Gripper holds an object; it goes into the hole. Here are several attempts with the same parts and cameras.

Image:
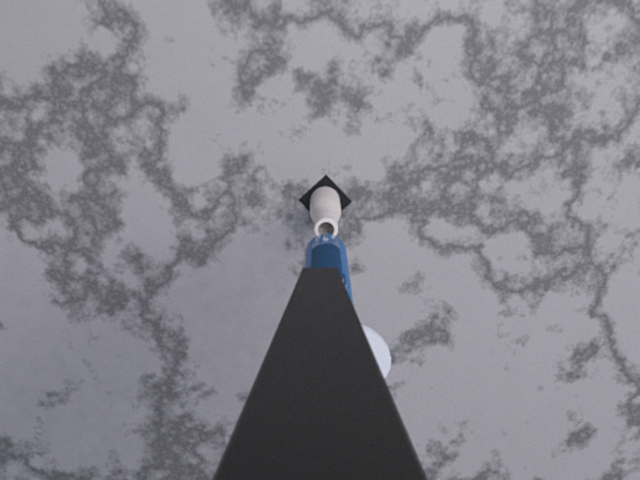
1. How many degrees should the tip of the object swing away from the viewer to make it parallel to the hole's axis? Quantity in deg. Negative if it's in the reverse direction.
0
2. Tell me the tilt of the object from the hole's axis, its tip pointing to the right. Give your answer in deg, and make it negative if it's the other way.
0
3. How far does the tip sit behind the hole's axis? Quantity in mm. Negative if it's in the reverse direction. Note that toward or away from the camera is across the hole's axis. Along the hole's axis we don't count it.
0.2
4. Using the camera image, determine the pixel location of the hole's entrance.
(326,229)

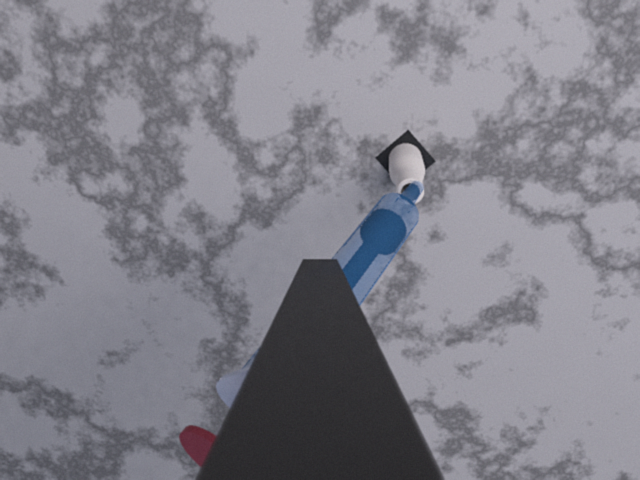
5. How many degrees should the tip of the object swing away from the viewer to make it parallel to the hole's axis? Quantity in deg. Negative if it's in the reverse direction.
12
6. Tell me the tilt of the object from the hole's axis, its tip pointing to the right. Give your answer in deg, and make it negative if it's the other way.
28
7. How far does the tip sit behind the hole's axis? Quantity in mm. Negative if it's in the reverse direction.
-2.0
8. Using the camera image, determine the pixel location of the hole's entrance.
(410,192)

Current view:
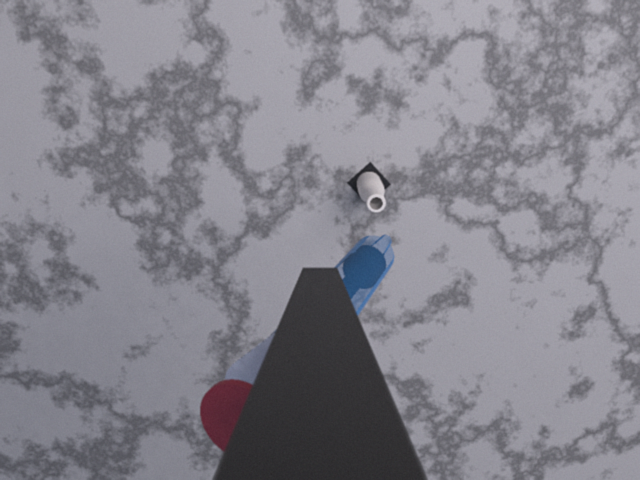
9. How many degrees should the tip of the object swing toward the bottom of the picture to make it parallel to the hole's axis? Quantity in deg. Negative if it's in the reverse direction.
1
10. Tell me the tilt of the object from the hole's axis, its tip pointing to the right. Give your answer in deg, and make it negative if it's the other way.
20
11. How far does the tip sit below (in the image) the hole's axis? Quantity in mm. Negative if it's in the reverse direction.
-3.9
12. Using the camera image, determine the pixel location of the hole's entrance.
(376,203)

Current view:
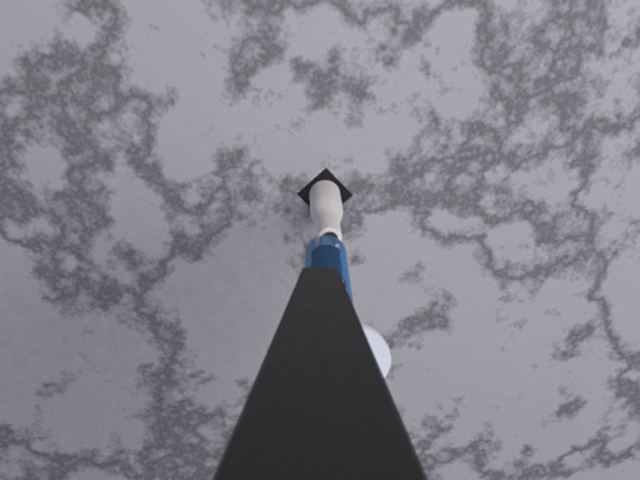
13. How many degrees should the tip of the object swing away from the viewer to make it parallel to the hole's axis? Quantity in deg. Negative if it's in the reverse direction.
-8
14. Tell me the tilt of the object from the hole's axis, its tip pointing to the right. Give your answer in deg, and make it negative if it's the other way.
1
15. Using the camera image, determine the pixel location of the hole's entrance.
(329,239)

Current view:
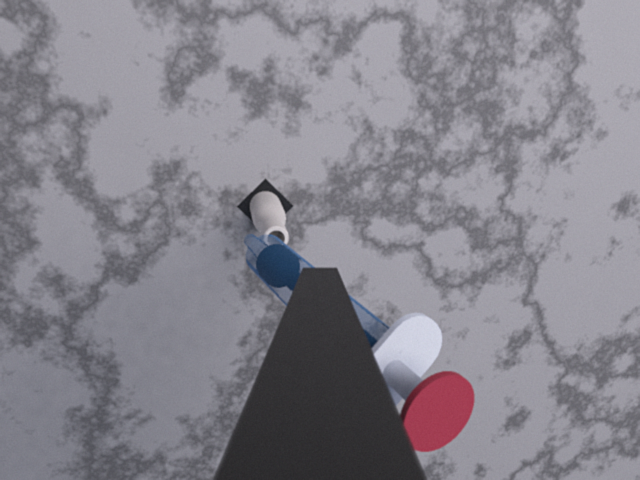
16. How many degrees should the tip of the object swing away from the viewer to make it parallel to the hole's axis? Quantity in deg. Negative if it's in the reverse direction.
4
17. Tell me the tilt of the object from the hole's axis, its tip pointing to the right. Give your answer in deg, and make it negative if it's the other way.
-15
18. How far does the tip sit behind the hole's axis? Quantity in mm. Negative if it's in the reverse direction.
-2.2
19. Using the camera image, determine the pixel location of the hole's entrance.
(276,238)

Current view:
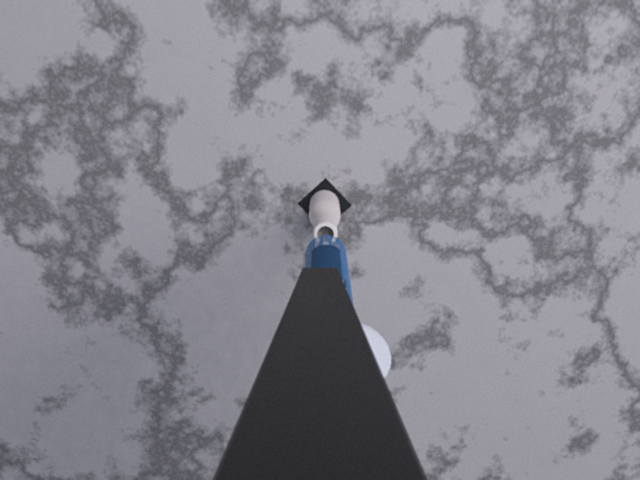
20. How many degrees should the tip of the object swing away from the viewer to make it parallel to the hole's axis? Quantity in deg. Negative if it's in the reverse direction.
0
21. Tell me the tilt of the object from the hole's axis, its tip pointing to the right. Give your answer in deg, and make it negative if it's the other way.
0
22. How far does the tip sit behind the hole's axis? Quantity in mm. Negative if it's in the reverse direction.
0.0
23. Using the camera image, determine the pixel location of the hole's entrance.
(325,234)

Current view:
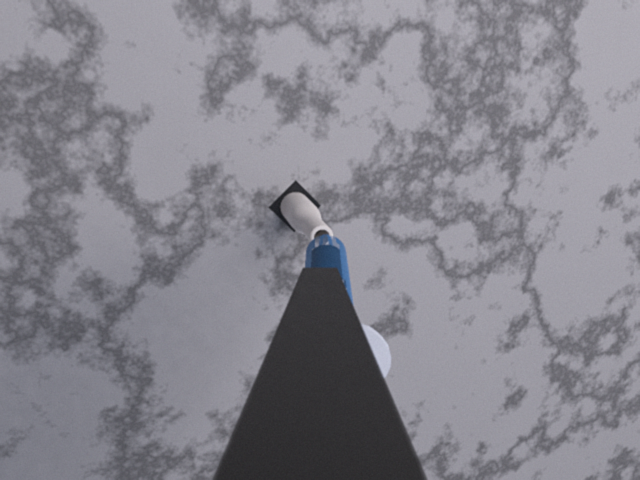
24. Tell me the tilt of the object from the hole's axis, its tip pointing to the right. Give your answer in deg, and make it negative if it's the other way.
16
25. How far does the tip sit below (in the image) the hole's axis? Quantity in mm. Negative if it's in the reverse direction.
-2.0
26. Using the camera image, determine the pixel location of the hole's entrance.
(321,237)

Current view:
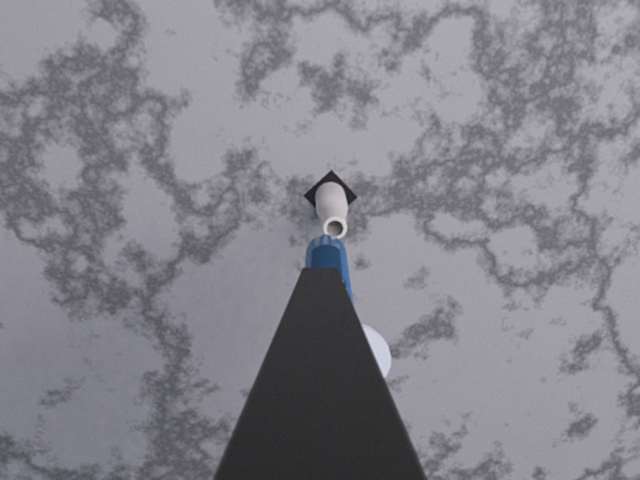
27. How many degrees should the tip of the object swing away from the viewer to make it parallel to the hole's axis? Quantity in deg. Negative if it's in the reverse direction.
-2
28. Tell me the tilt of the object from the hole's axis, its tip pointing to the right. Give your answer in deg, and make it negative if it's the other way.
1
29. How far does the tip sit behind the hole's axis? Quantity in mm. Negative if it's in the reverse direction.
1.5
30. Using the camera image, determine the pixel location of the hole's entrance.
(334,228)
